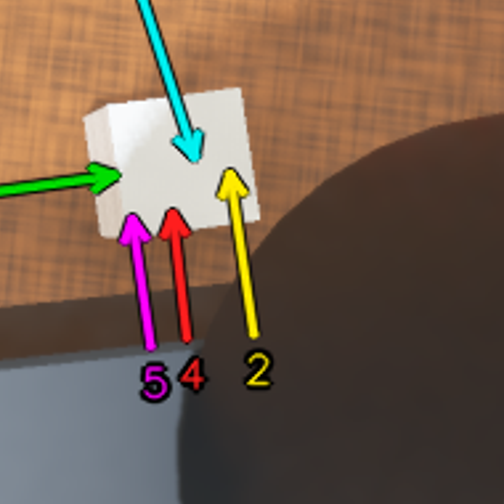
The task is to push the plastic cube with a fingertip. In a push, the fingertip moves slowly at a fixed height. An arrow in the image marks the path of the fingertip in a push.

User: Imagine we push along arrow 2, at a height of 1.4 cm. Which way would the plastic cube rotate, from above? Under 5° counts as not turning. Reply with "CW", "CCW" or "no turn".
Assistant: CCW
